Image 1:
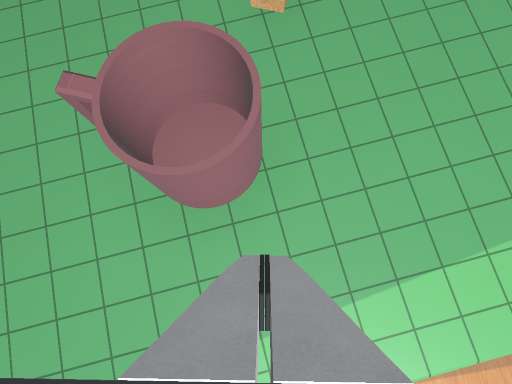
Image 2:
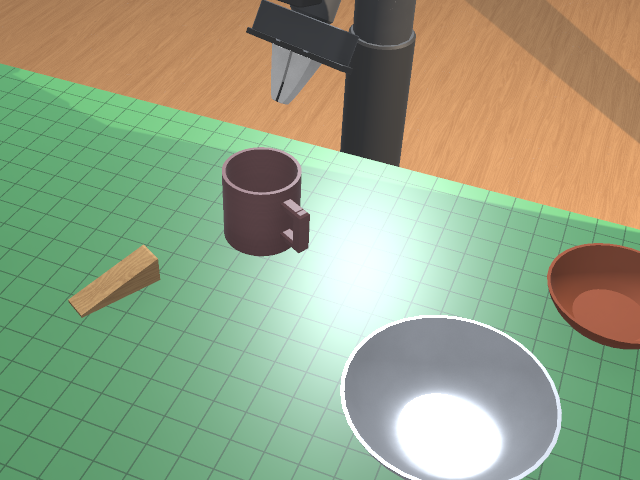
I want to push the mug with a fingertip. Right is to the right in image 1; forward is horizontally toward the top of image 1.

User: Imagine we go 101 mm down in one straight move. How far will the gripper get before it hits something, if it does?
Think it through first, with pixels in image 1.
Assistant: Path of the gripper's tip: (264, 270) to (264, 270)
Height above the table: 98 mm to -4 mm
After 95 mm, a finger hits the table at (265, 278).
Answer: About 95 mm
